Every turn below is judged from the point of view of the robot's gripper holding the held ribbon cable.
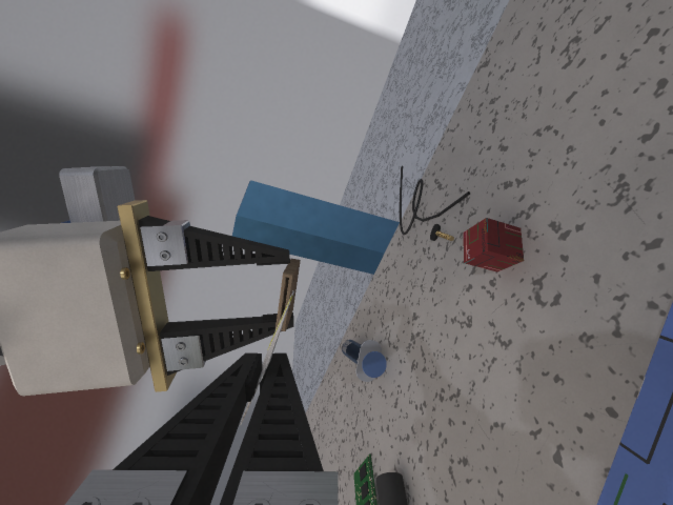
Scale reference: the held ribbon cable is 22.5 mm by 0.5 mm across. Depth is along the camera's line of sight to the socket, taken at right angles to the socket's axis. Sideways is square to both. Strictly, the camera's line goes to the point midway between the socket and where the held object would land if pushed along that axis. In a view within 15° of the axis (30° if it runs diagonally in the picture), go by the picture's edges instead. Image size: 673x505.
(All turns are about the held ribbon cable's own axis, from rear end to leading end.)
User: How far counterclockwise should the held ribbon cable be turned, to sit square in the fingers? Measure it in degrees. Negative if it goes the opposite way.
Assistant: 24
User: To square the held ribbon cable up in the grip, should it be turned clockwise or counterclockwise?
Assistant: counterclockwise
